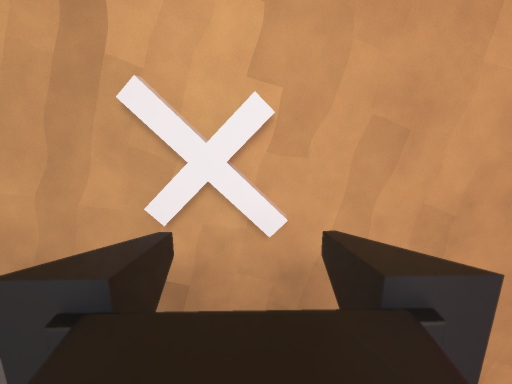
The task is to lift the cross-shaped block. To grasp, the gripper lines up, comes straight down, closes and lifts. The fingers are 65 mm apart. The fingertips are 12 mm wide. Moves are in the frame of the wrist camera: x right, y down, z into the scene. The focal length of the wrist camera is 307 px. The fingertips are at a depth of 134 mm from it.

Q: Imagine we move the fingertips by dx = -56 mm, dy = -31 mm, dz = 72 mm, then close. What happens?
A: A finger hits the cross-shaped block on the way in.

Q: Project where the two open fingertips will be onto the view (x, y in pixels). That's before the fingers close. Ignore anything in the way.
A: (118, 179) and (215, 179)

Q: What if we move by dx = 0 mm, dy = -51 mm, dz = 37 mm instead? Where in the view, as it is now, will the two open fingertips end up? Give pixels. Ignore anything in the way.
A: (191, 139) and (307, 139)

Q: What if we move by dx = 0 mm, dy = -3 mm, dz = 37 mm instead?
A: (191, 227) and (307, 226)

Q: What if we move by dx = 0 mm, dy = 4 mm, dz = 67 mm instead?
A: (201, 233) and (299, 232)

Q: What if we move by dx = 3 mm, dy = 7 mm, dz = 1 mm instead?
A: (181, 258) and (328, 256)
